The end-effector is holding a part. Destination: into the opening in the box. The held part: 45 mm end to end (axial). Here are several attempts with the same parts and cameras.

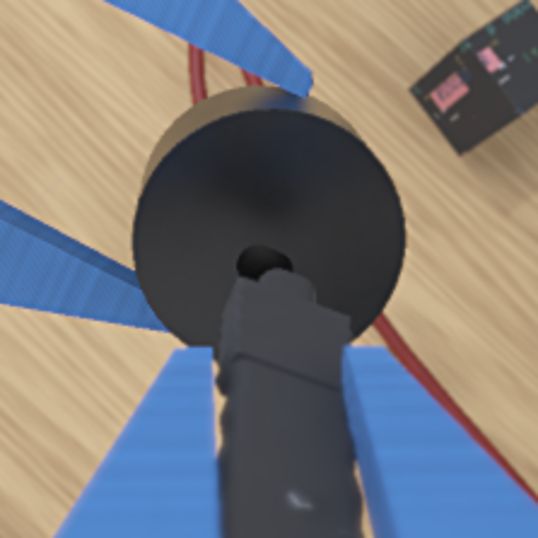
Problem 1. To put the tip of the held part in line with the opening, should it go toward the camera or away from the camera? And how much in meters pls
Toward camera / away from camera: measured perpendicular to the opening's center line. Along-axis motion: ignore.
away, 0.003 m

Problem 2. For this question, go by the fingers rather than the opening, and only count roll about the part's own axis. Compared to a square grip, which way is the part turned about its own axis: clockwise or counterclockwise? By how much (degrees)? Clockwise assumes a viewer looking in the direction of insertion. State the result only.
clockwise, 20°

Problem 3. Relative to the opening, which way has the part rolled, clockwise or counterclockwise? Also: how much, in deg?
counterclockwise, 5°
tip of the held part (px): (286, 290)
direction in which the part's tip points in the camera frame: [0.06, -0.28, 0.96]

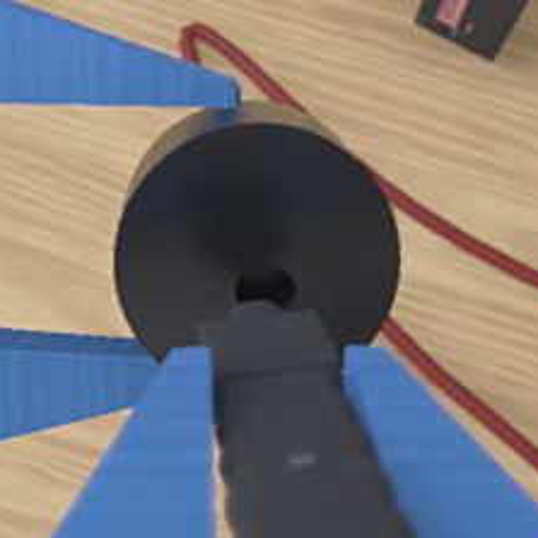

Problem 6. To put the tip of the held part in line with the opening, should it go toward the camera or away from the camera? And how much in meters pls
0.000 m

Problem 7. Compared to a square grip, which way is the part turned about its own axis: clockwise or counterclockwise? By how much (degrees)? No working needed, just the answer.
counterclockwise, 6°

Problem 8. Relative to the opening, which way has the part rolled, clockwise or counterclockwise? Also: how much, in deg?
counterclockwise, 6°
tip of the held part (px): (253, 321)
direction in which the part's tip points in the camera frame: [-0.05, -0.12, 0.99]

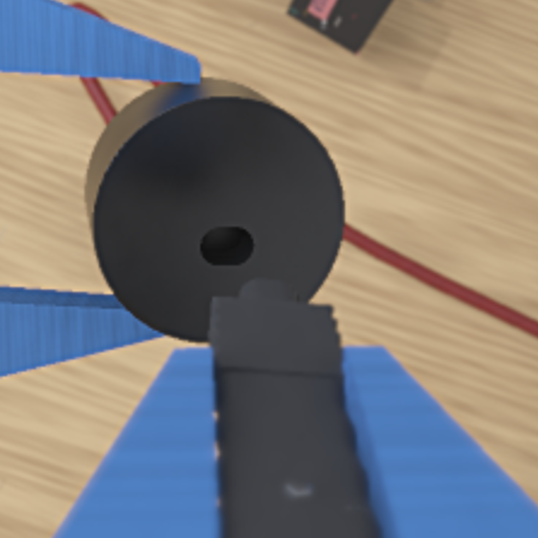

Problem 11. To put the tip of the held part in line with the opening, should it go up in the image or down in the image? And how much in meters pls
down, 0.002 m

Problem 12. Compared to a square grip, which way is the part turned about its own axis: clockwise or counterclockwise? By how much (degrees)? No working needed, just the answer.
clockwise, 5°

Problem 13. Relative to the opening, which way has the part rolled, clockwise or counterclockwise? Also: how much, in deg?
clockwise, 1°
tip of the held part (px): (267, 297)
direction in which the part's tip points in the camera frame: [0.00, -0.24, 0.97]

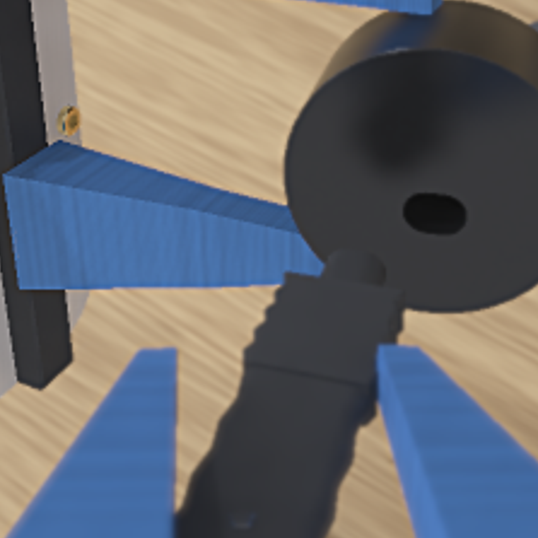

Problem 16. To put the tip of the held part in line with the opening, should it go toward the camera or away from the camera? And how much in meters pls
toward, 0.001 m

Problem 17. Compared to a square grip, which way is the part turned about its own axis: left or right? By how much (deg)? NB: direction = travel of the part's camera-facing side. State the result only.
left, 2°

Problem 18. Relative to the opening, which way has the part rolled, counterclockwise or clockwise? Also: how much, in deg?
0°
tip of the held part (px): (356, 267)
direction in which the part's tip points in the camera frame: [0.34, -0.41, 0.85]

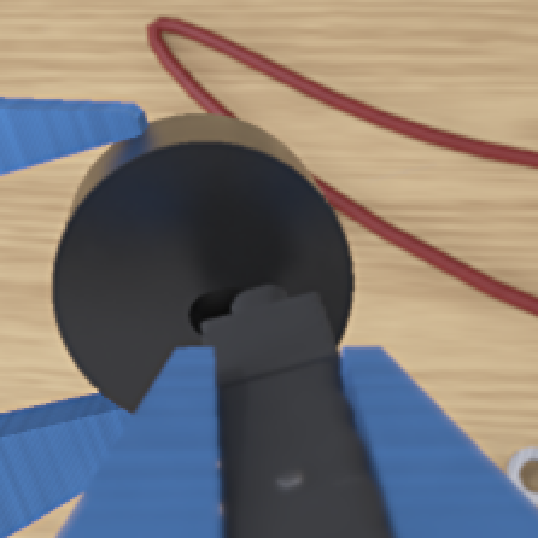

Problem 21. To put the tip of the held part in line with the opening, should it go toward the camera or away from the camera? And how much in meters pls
away, 0.001 m

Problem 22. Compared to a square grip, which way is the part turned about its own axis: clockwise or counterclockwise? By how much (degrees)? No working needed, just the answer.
counterclockwise, 15°

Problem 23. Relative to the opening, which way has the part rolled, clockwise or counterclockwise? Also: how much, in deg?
clockwise, 2°
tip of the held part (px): (261, 305)
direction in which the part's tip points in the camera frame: [-0.02, -0.20, 0.98]

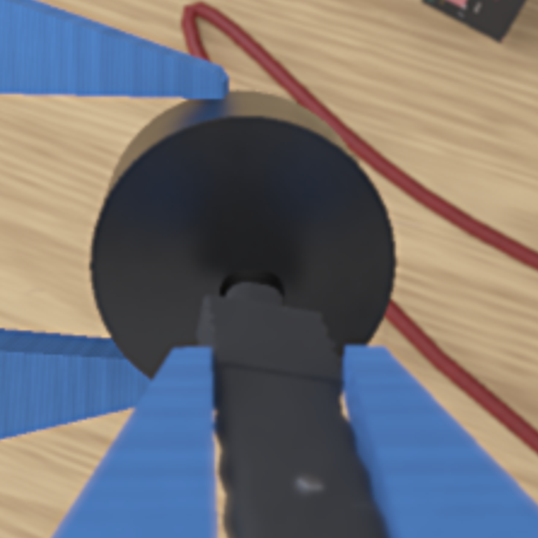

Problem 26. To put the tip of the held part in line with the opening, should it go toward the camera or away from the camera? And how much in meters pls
0.000 m

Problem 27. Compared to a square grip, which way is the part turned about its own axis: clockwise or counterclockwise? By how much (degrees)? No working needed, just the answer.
clockwise, 11°

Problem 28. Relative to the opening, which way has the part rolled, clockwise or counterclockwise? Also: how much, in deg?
clockwise, 11°
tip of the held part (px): (254, 302)
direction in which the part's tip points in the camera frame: [-0.05, -0.22, 0.97]

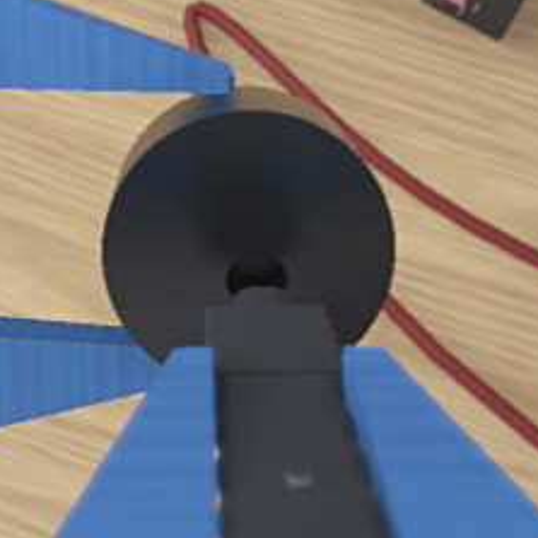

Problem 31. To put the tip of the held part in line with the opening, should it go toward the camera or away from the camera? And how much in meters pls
0.000 m

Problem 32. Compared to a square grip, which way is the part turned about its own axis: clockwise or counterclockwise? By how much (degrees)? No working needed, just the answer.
0°

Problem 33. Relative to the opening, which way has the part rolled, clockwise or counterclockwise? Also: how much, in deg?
0°
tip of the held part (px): (261, 305)
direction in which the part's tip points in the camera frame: [-0.02, -0.20, 0.98]

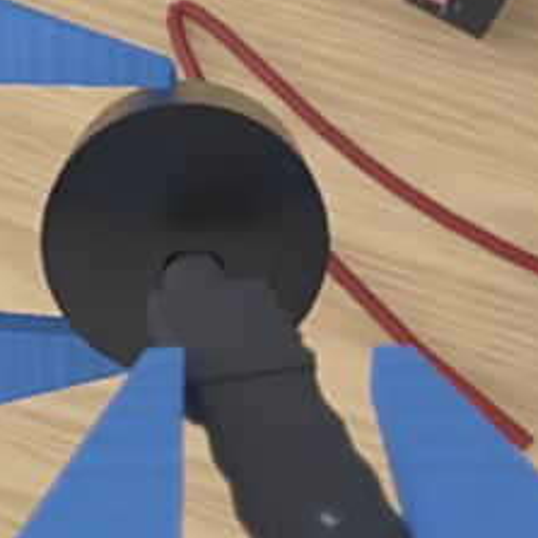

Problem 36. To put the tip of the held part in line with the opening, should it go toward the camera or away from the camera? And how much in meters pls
away, 0.003 m

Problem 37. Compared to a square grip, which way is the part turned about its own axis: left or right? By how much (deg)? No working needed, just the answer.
right, 2°

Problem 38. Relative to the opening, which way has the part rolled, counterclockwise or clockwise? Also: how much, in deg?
0°
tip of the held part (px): (191, 274)
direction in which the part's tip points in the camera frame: [-0.28, -0.37, 0.88]
